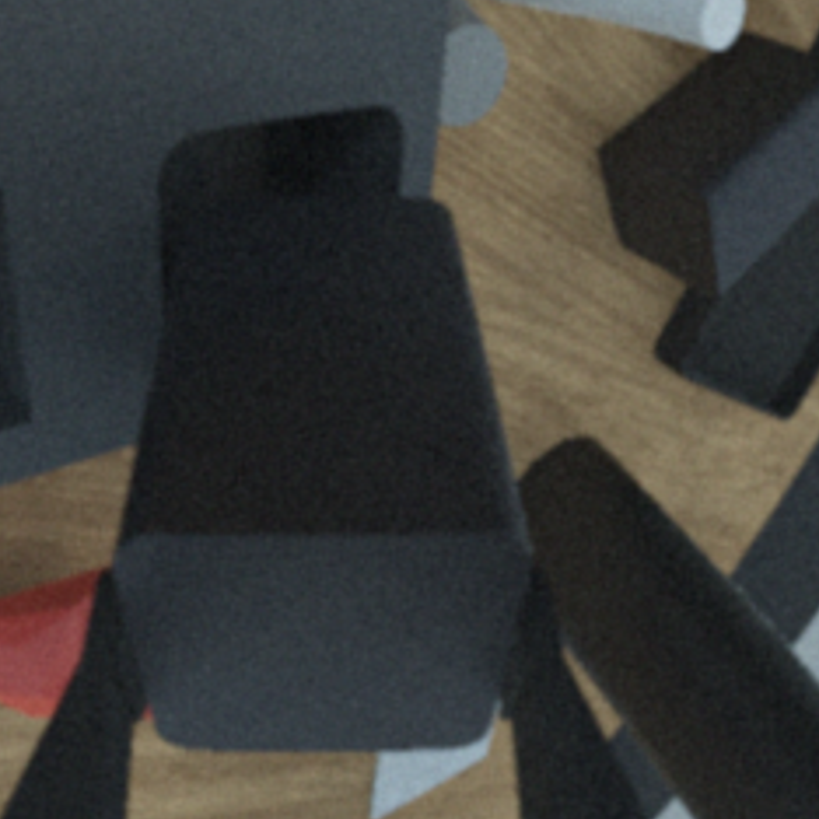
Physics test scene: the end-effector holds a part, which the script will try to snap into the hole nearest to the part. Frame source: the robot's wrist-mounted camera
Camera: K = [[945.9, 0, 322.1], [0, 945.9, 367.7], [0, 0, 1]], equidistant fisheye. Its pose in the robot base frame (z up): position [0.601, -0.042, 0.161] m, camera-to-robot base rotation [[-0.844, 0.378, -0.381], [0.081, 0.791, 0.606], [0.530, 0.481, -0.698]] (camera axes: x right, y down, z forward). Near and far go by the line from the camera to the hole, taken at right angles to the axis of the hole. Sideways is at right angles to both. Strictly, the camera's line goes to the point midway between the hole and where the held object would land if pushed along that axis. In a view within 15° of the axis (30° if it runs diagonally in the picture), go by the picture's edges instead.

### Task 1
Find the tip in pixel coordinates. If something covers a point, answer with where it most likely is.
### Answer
(321, 309)
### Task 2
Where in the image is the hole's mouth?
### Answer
(287, 247)
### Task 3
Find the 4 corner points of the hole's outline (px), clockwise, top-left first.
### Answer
(156, 138), (408, 100), (387, 332), (167, 396)
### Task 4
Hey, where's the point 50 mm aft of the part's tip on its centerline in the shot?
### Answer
(322, 547)
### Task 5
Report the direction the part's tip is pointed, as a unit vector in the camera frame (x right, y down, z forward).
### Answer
[0.00, -0.61, 0.79]
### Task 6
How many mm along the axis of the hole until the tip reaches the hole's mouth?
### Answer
11 mm
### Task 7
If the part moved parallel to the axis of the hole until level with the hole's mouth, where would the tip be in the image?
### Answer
(285, 279)
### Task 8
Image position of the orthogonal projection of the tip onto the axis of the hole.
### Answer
(323, 275)
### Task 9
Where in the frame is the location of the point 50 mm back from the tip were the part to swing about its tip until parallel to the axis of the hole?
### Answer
(534, 486)
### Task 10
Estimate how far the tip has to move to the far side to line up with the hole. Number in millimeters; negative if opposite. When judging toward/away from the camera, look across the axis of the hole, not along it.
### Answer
-4
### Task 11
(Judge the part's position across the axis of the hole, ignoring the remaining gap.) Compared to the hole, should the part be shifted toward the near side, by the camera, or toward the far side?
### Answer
Toward the near side, 4 mm.
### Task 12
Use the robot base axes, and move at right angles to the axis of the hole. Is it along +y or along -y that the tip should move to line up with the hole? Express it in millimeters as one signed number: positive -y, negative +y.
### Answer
6
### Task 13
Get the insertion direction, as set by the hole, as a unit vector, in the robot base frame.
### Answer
[0.00, 0.00, -1.00]
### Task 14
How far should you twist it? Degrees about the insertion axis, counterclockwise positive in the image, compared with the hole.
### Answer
-4
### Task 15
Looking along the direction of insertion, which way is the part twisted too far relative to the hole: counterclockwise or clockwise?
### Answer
counterclockwise
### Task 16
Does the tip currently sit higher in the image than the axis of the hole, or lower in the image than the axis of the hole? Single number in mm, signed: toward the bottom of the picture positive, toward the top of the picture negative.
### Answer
4
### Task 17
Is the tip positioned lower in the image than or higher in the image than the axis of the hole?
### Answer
Lower
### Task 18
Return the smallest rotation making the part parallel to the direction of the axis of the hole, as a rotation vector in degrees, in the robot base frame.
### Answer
[0, -32, 0]
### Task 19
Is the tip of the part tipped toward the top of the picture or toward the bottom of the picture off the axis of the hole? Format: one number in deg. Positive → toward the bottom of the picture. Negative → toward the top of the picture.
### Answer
-25
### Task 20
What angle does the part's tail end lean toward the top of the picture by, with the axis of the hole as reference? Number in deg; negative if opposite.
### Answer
-25
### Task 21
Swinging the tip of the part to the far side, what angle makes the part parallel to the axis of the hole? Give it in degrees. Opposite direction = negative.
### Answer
-21
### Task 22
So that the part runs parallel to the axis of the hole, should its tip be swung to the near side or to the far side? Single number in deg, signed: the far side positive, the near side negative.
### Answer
-21
